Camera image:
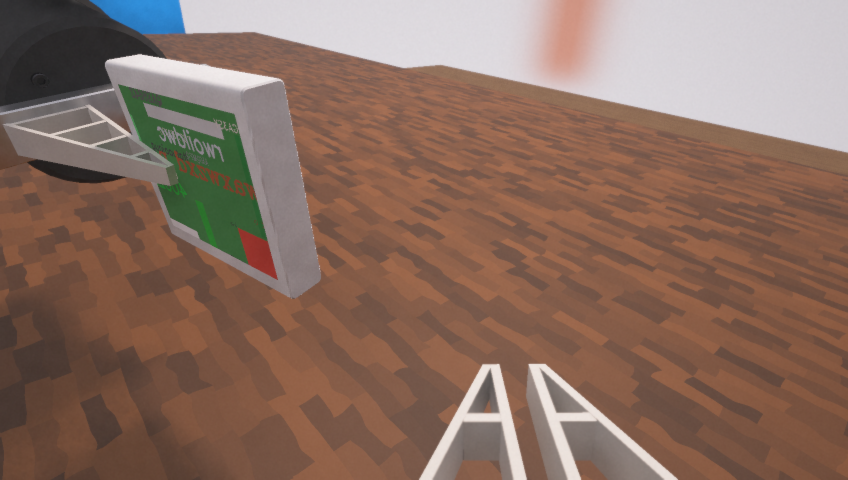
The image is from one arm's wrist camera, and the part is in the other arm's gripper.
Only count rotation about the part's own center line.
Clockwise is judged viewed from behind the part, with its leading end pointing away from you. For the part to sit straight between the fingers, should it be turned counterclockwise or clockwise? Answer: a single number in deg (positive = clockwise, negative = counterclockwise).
0.0

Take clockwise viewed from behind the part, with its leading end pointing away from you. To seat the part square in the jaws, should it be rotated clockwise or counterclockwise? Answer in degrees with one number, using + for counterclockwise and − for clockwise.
0.0
